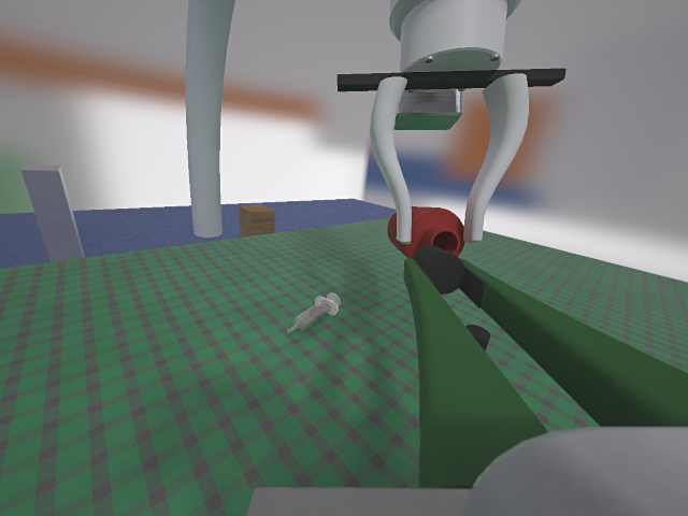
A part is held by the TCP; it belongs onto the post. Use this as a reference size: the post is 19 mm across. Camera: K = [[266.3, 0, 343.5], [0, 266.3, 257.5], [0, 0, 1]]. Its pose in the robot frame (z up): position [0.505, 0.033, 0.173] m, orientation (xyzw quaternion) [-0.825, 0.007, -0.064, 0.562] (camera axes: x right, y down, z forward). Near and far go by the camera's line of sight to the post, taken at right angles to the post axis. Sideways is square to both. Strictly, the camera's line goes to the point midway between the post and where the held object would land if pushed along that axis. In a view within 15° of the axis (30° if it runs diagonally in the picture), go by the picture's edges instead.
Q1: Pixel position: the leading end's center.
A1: [429, 263]
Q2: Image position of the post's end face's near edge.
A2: [432, 236]
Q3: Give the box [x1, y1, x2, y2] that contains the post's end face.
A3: [430, 228, 460, 258]
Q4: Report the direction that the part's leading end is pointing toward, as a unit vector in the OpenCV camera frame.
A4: [0.03, -0.20, 0.98]
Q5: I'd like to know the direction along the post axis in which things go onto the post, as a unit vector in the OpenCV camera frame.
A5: [0.01, -0.20, 0.98]
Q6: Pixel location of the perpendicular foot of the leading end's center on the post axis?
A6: [445, 243]
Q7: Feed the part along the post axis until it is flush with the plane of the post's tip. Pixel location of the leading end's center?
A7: [429, 263]
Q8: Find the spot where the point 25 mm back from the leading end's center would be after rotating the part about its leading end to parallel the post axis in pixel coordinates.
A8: [443, 273]
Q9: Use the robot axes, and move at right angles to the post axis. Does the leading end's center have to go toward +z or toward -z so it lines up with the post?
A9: +z
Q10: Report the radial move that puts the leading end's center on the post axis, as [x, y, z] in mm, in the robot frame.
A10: [8.0, 1.3, 13.1]
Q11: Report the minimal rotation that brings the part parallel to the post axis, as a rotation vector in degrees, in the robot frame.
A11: [0, 0, 1]
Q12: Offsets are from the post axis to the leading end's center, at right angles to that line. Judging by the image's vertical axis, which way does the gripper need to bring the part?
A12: Up
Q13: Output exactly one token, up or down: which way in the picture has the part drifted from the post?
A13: down
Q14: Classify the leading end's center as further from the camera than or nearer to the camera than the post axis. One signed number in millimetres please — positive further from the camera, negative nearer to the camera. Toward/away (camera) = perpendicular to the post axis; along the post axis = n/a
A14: -2.1
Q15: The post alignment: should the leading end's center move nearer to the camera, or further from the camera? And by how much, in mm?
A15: further, 2.1 mm
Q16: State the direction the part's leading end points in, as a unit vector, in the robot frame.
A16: [0.13, 0.98, -0.16]
